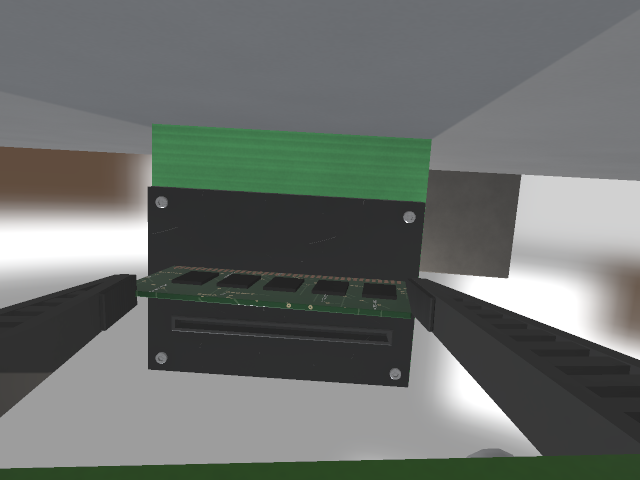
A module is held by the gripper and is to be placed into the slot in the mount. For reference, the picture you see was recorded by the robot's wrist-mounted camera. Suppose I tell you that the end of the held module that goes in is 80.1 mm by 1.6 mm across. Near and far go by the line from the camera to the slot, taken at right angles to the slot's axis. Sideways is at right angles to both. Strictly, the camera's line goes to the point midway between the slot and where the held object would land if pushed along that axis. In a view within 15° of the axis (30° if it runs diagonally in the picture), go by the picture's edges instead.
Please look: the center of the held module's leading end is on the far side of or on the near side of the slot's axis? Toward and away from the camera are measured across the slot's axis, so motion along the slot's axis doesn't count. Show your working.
Leading end at [284, 275], slot at [281, 330]
Gap along the axis ≈ 13.3 mm
Pushed straight in, it lands at [288, 267]
Its miss has a component of 61.7 px to the near side
Scale that way ≈ 2.57 px/mm
Offset = 61.7 / 2.57 = 24.0 mm
Answer: near side
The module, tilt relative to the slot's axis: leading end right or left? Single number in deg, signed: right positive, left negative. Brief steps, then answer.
Leading end at [284, 275]
30 mm back along its center line: [257, 300]
If it were straight, that would be at [271, 301]
The difference has a component of 13.5 px left
At about 3.76 px/mm, that's 13.5 / 3.76 = 3.6 mm
Its tail end leans asin(3.6 / 30) = 7° that way, so its leading end points right
Answer: 7
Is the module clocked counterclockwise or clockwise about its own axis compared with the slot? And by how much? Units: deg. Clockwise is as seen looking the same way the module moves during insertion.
counterclockwise, 1°
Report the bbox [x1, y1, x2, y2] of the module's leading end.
[179, 265, 399, 285]
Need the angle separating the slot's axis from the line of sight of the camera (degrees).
22°
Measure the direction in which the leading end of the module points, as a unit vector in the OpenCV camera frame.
[0.16, -0.13, 0.98]
